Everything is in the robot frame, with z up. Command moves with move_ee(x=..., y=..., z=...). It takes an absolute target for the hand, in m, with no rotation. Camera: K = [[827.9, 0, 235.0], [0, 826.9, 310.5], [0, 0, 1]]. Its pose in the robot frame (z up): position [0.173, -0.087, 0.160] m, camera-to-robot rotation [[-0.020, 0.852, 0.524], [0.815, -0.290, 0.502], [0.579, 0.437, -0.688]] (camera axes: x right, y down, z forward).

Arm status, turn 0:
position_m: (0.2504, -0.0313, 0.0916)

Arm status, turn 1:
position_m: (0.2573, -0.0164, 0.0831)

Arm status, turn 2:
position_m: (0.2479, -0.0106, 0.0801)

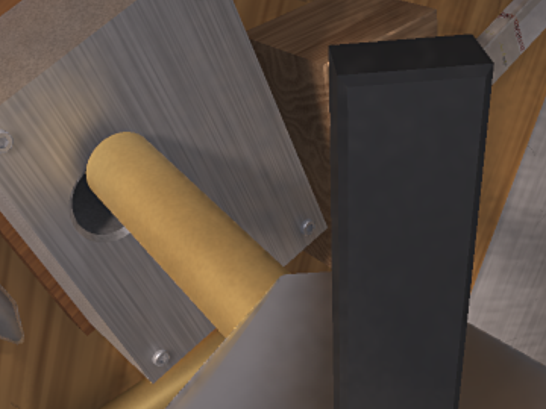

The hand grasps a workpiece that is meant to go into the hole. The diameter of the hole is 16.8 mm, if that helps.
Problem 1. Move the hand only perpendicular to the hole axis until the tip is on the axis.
move_ee(x=0.2564, y=-0.0117, z=0.0801)
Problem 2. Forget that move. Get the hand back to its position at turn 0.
move_ee(x=0.2504, y=-0.0313, z=0.0916)
